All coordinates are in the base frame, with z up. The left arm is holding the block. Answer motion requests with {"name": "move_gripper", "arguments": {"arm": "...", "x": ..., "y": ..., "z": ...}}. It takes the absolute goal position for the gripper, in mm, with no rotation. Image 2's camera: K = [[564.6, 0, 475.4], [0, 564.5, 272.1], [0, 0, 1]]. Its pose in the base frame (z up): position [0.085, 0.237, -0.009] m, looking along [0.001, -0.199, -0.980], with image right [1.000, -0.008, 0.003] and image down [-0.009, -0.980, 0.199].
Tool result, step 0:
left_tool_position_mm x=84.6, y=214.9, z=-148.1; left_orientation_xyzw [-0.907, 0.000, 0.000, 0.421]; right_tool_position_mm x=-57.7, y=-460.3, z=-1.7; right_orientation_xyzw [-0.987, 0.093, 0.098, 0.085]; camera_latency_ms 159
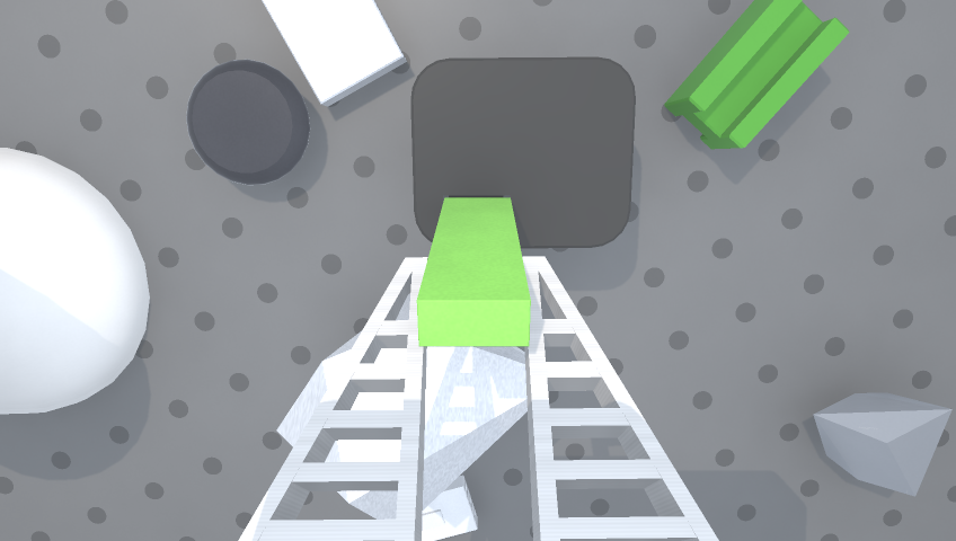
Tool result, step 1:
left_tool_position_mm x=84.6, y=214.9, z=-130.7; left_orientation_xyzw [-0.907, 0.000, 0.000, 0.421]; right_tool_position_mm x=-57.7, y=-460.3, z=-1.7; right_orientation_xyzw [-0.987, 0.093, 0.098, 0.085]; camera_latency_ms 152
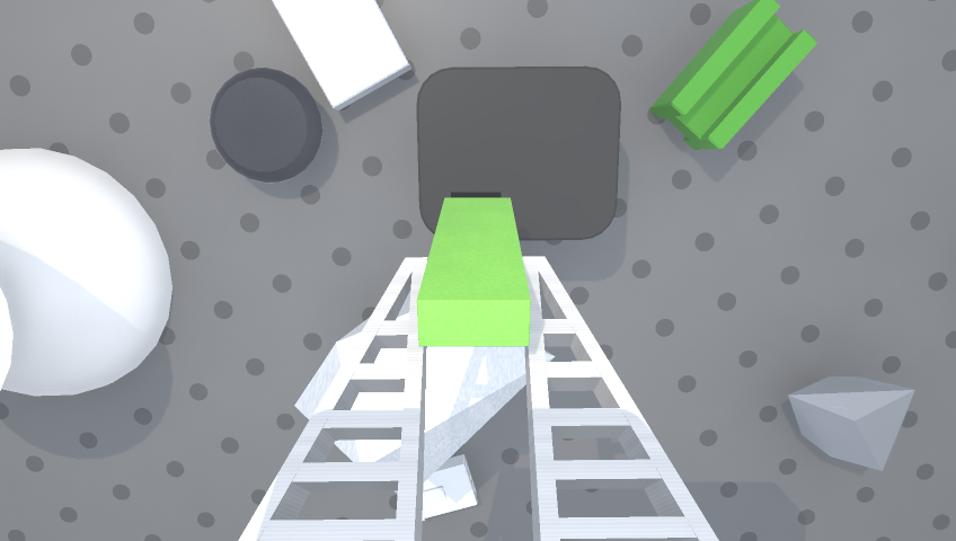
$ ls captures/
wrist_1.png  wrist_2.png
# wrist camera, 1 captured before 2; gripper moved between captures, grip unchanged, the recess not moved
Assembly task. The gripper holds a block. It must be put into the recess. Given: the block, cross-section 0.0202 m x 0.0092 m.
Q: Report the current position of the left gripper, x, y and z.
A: x=84.6, y=214.9, z=-130.7
